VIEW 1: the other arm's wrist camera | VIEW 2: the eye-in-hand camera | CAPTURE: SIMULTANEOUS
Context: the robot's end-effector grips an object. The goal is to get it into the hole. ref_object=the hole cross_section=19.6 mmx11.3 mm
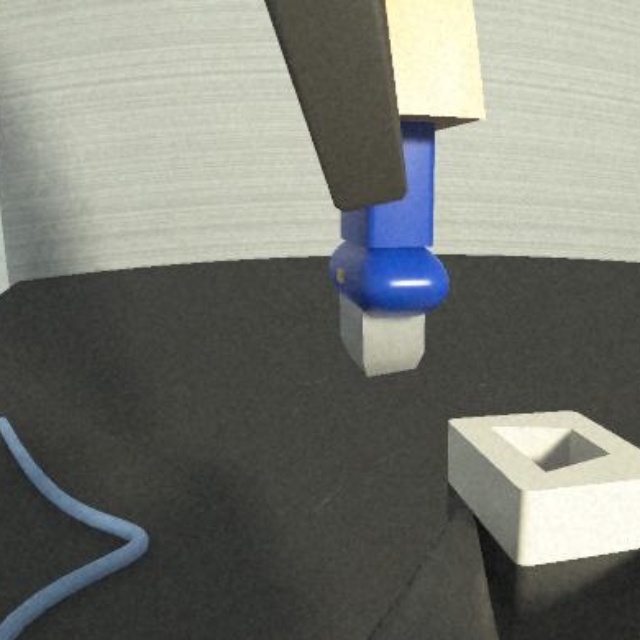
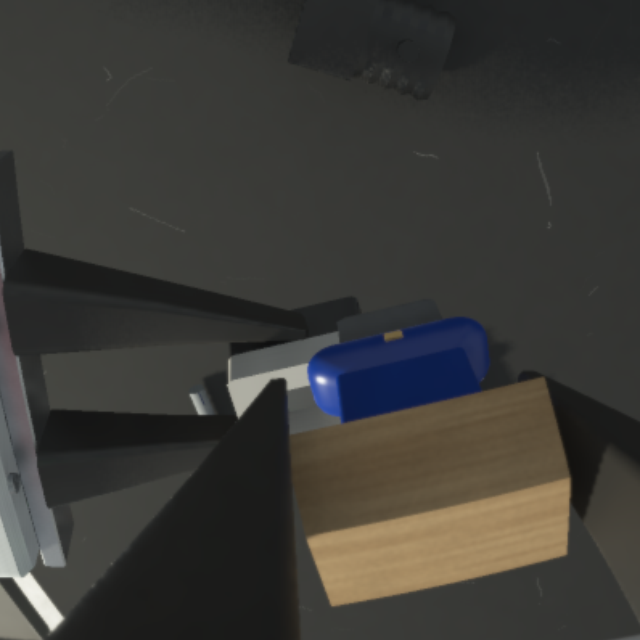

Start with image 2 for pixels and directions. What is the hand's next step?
Swing the object's tail end 3 degrees right, pivoting on its tip. Turn it 2 degrees clockwise, as seen from its tail end. Shift the object 17.9 mm left and 19.1 mm to the far side. Then guide it straight in.
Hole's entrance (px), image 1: [553, 443]
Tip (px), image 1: [382, 362]
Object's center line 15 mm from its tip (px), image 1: [382, 260]
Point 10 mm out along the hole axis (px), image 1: [557, 371]
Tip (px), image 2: [388, 326]
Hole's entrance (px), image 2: [311, 408]
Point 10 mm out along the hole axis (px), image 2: [316, 439]
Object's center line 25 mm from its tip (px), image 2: [411, 413]
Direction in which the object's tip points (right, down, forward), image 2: [0.02, -0.53, 0.85]
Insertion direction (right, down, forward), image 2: [-0.04, -0.52, 0.86]
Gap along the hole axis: 8.7 mm
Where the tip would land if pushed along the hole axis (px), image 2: [379, 304]
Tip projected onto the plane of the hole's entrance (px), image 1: [383, 419]
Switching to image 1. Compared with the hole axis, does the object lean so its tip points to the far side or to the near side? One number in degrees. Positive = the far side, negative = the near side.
3
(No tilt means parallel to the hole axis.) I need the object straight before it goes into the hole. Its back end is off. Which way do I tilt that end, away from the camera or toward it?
Away from the camera.
